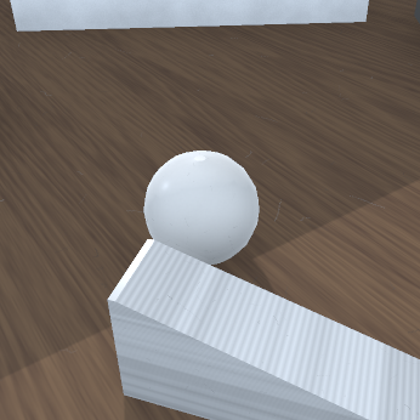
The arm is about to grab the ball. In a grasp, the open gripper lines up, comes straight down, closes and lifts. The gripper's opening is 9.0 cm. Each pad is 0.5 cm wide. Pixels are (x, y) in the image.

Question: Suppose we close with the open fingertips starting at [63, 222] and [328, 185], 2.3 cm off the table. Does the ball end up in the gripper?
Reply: Yes.
